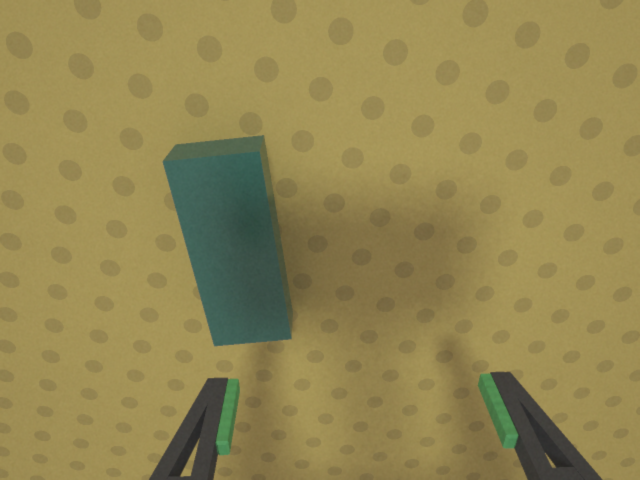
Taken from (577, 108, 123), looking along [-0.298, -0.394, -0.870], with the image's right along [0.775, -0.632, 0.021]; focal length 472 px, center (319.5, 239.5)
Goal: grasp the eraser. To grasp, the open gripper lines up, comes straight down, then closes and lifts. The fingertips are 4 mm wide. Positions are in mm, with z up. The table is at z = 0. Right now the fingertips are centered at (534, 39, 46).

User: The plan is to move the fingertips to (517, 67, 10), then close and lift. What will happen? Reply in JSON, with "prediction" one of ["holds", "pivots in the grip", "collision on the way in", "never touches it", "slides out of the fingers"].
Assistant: {"prediction": "holds"}
